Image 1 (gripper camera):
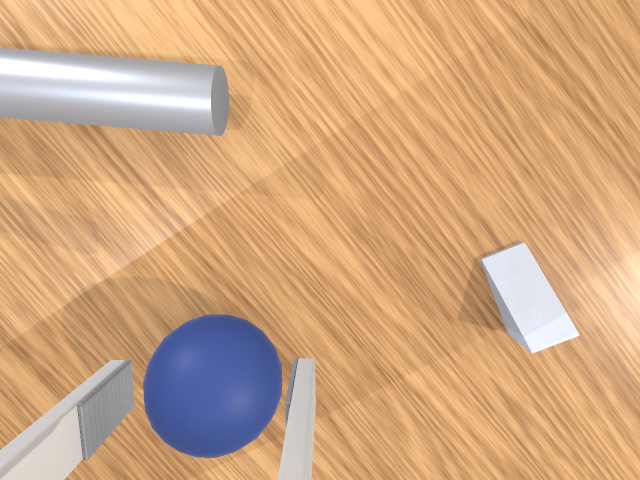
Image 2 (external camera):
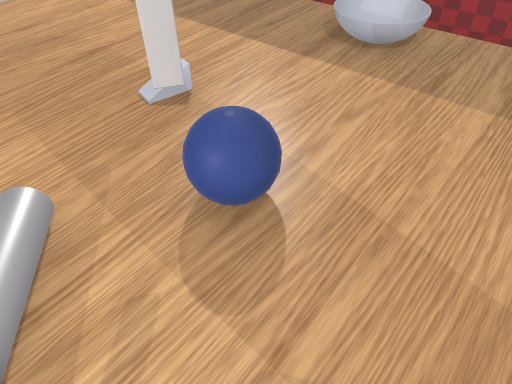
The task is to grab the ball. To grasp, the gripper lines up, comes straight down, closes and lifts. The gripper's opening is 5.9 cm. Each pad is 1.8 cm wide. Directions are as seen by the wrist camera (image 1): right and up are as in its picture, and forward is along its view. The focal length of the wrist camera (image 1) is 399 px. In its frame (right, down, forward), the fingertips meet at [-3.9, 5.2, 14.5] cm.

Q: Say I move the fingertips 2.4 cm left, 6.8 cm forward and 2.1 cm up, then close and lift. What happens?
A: The fingers miss it, and close on air.
